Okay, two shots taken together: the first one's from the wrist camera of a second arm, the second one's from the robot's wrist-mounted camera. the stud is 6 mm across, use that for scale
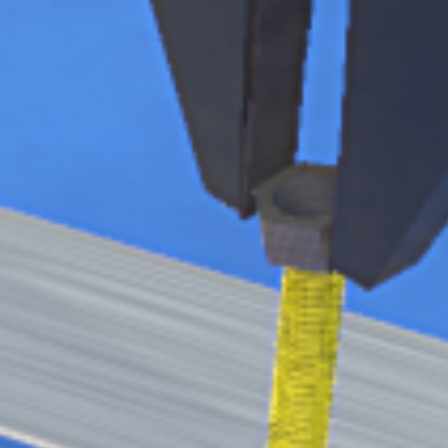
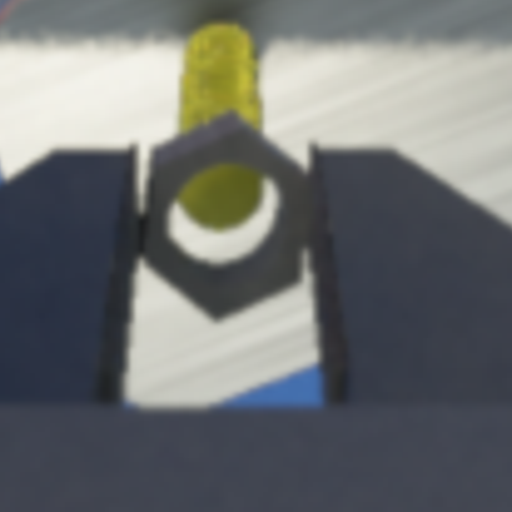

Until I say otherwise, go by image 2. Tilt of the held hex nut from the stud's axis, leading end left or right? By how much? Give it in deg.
left, 6°
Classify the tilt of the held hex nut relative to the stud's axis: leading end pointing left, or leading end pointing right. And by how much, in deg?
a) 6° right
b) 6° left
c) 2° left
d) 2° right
b
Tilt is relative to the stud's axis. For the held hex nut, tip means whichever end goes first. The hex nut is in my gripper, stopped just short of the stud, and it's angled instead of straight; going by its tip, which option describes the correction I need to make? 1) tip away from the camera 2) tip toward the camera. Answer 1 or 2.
2
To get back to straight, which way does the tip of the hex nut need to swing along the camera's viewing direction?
Toward the camera
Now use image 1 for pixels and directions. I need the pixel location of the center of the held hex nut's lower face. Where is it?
(316, 240)
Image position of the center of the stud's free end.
(315, 261)
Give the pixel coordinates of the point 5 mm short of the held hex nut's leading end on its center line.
(310, 195)
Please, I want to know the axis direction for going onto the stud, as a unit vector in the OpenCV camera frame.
[-0.06, 0.79, 0.61]
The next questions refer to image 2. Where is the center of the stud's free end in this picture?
(220, 188)
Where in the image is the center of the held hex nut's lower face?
(219, 201)
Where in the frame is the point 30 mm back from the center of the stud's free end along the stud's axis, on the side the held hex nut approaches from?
(219, 451)
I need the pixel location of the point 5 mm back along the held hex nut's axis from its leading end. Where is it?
(228, 224)
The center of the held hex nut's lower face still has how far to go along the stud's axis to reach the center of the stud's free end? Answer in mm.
3 mm
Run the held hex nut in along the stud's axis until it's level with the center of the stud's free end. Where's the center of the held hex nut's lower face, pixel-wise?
(219, 184)
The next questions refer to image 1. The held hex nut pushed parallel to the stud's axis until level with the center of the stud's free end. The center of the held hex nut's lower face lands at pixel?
(313, 263)
